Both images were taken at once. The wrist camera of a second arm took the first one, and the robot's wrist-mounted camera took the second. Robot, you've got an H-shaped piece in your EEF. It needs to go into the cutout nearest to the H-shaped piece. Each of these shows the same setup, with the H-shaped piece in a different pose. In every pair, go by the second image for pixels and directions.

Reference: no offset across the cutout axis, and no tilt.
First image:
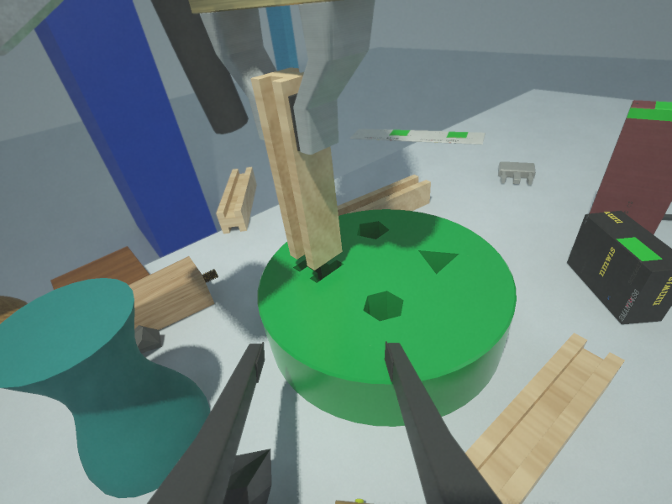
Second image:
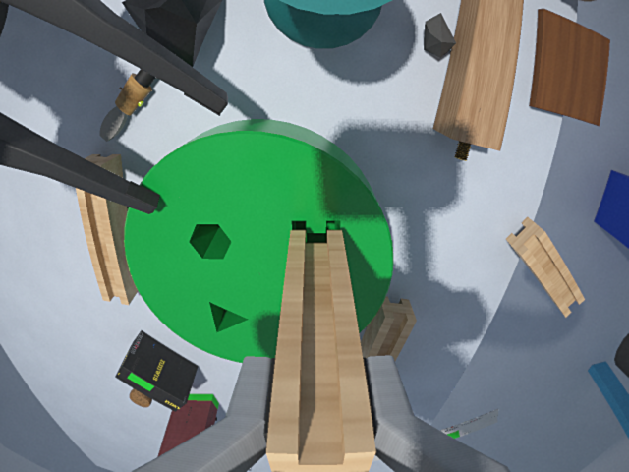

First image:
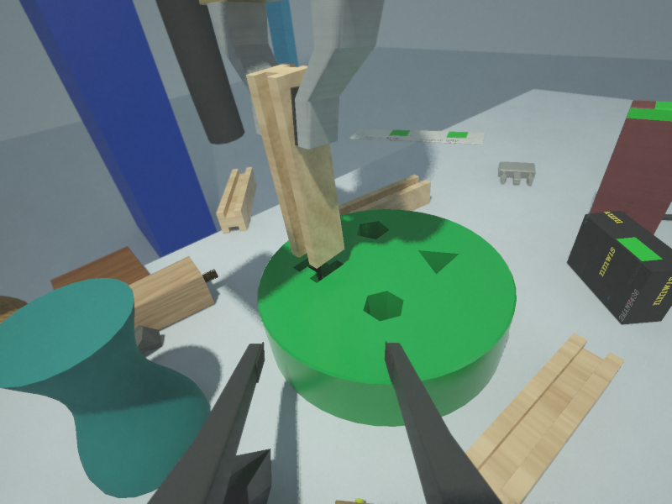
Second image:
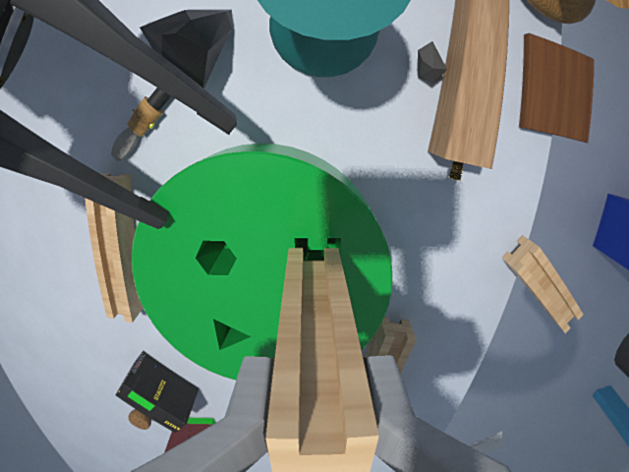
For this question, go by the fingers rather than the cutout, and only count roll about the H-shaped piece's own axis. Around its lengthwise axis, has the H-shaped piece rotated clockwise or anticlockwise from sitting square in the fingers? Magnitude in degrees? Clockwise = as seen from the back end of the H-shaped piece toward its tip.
0°
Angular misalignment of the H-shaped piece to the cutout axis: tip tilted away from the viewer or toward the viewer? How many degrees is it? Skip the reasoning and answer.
Away, 1°
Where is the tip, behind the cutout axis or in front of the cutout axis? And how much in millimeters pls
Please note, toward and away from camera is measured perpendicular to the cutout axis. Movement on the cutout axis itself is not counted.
0 mm
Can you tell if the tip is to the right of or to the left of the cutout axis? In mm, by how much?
Left, 2 mm
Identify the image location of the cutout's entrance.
(317, 258)
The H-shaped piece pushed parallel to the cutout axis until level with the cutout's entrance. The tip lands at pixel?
(313, 259)
